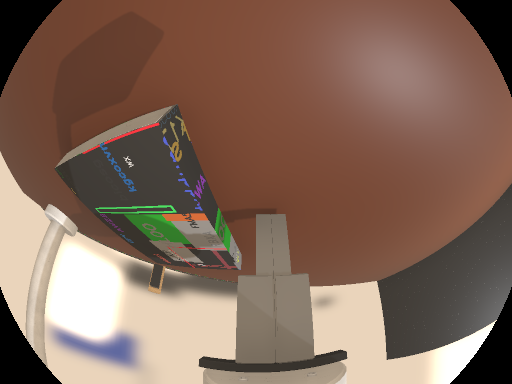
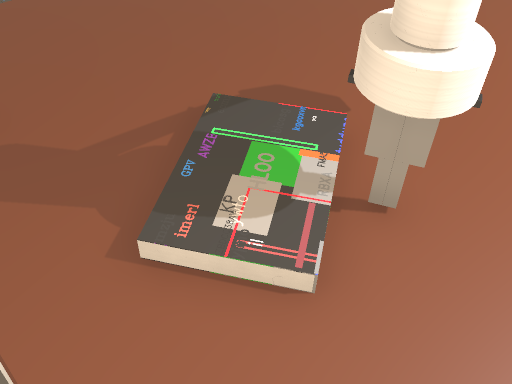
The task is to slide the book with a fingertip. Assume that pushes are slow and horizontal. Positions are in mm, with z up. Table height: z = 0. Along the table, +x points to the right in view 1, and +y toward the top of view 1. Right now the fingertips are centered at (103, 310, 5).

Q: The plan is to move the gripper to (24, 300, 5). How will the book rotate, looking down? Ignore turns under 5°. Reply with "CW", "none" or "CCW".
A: none

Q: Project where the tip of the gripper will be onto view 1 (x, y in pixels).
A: (179, 220)

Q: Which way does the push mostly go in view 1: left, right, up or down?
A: left

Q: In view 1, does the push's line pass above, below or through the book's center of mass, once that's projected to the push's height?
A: Through it
